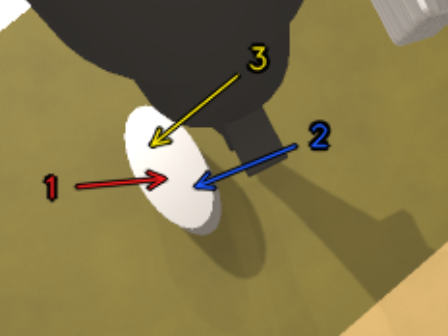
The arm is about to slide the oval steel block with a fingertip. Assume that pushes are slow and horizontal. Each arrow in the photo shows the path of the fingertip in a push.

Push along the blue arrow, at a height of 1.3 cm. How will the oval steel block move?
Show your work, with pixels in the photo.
The push goes from (295, 146) to (196, 186).
In the photo, it goes mostly left.
The center of mass is at (175, 173). Projected to the push's height, it's at (178, 176).
The push's line passes below the center of mass.
Pushing left, below the center of mass, turns it clockwise.
Answer: It slides, and turns clockwise by about 5° (seen from above).
